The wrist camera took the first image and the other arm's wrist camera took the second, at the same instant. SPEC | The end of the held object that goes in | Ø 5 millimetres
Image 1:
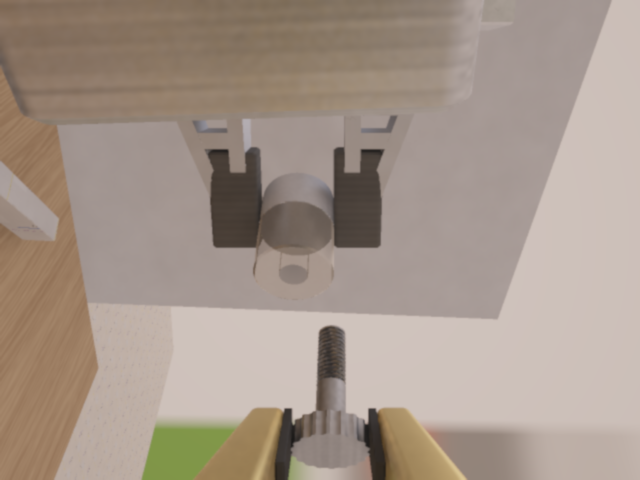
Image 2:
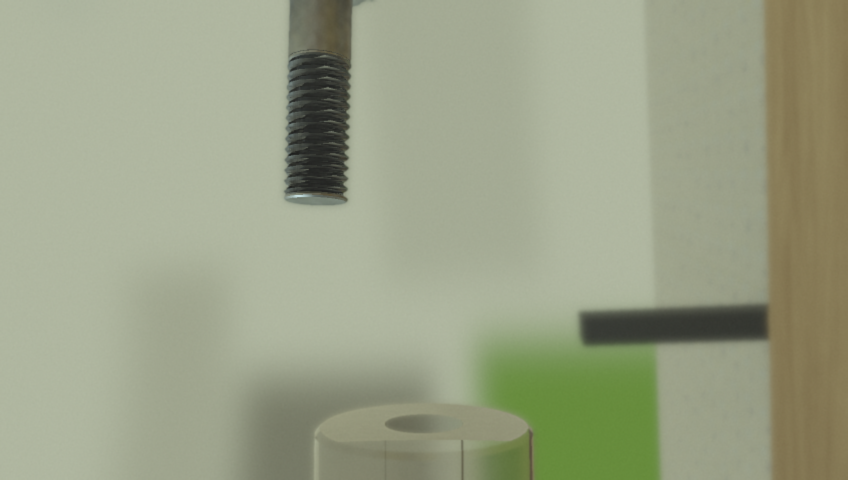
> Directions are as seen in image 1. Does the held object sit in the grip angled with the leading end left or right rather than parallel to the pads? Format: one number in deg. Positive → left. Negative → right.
-1
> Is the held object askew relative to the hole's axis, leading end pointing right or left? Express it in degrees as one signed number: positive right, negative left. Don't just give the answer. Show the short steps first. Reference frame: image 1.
Leading end at [331, 332]
20 mm back along its center line: [330, 440]
If it were straight, that would be at [332, 439]
The difference has a component of 1.9 px left
At about 6.56 px/mm, that's 1.9 / 6.56 = 0.3 mm
Its back end leans asin(0.3 / 20) = 1° that way, so its leading end points right
Answer: 1
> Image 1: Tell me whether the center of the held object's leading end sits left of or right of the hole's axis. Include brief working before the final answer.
Leading end at [331, 332], hole at [293, 274]
Gap along the axis ≈ 16.9 mm
Pushed straight in, it lands at [331, 264]
Its miss has a component of 37.9 px right
Scale that way ≈ 4.9 px/mm
Offset = 37.9 / 4.9 = 7.7 mm
Answer: Right
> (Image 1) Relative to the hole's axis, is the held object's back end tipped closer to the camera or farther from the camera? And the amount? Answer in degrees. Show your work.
If it were straight, the held object would be seen about 53° from end-on
It's seen about 54° from end-on
Its back end leans 54 - 53 = 1° farther from the camera, so its leading end points closer to the camera
Answer: 1 degree farther
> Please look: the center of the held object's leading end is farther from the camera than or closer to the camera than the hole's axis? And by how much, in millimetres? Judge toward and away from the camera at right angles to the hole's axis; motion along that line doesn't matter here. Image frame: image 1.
3.4 mm closer
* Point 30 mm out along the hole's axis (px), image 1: [284, 408]
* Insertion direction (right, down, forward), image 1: [0.00, -0.68, 0.73]
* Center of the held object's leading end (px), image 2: [316, 201]
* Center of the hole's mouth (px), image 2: [423, 423]
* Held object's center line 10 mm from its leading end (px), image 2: [319, 72]
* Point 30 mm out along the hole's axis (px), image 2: [421, 46]
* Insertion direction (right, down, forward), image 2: [0.01, 1.00, -0.08]
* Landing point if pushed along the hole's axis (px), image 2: [314, 432]
